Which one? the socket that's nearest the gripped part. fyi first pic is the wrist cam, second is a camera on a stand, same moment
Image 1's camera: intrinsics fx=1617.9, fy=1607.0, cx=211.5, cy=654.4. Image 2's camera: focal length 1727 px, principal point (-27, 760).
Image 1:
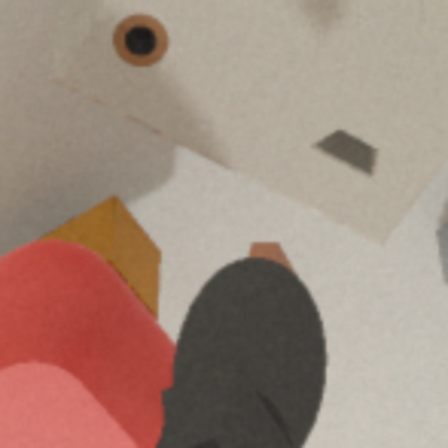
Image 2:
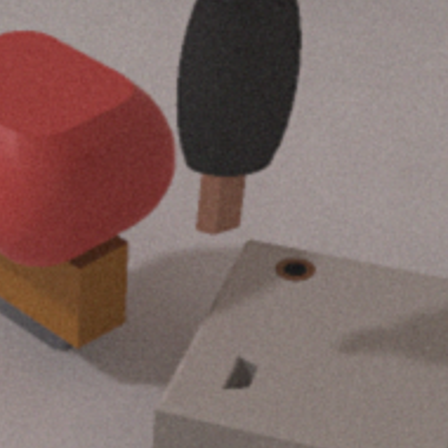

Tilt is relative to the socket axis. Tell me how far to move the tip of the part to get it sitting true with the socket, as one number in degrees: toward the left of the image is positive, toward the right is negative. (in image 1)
8.4°
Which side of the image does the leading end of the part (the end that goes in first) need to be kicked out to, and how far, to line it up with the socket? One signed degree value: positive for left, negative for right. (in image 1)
8.4°
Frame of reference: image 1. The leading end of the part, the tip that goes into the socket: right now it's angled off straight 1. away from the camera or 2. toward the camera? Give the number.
1
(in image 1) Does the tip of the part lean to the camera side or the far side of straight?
It leans to the far side, by 5.0°.
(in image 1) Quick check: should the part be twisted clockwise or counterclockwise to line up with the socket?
counterclockwise
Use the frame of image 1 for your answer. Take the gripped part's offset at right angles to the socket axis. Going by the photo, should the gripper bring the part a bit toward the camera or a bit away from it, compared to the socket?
A bit toward the camera, 2.0 mm.
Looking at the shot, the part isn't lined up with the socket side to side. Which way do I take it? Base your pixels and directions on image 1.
Right
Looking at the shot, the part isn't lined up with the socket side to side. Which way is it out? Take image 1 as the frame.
Left
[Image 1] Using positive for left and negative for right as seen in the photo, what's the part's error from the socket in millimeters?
+9.6 mm
